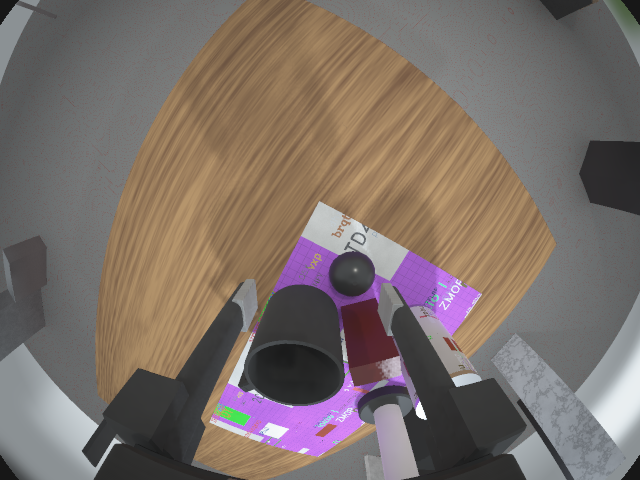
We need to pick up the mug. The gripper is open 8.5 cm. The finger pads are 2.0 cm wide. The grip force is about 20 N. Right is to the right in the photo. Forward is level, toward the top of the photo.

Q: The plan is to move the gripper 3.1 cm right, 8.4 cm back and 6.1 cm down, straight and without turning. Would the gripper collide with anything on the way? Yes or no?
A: Yes
